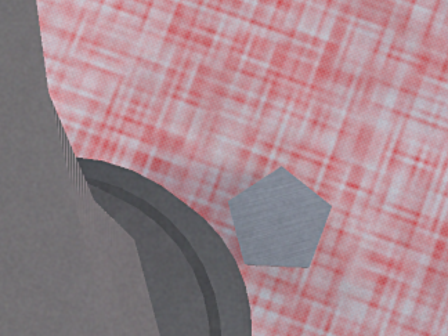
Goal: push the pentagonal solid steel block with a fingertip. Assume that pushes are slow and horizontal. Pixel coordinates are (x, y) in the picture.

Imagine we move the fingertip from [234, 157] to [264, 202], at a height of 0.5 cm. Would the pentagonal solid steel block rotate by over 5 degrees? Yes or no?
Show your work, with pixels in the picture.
In the picture, it goes mostly down.
The center of mass is at [279, 223].
The push's line passes through the center of mass.
Pushing down, through the center of mass, slides it with almost no turn.
Answer: No
